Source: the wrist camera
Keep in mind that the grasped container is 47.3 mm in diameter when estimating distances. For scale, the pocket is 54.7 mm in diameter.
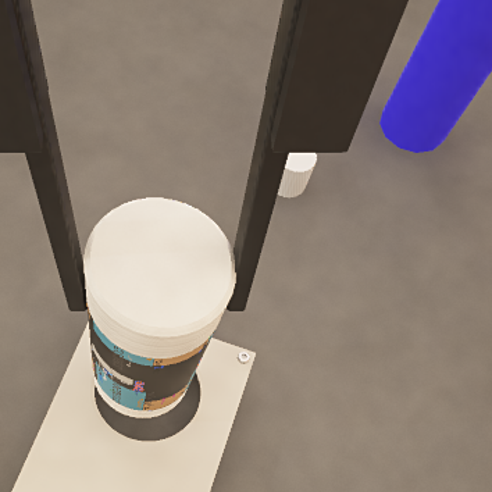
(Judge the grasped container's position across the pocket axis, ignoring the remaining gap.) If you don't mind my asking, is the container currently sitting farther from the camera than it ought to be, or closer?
farther
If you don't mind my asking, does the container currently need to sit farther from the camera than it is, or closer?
closer
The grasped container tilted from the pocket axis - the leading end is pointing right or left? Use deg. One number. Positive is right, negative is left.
-3
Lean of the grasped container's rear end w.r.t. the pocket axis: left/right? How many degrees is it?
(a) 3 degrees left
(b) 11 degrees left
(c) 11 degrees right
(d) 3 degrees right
d
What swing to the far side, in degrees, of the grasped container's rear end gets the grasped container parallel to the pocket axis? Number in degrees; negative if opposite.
+4
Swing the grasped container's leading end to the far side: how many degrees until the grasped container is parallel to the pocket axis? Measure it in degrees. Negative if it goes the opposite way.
-4
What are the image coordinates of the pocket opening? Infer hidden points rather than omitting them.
[147, 390]
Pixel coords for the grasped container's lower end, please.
[141, 372]
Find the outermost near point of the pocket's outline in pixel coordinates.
[145, 440]
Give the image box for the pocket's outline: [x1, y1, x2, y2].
[94, 342, 200, 440]
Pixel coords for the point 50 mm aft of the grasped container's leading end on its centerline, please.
[150, 323]
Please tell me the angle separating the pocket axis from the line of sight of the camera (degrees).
24 degrees
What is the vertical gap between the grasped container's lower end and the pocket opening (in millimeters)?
10 mm
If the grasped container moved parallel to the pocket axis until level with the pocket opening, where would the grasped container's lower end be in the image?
[141, 382]
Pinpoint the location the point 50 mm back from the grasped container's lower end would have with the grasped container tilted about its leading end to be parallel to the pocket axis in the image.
[143, 313]
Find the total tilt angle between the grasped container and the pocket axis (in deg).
5 degrees
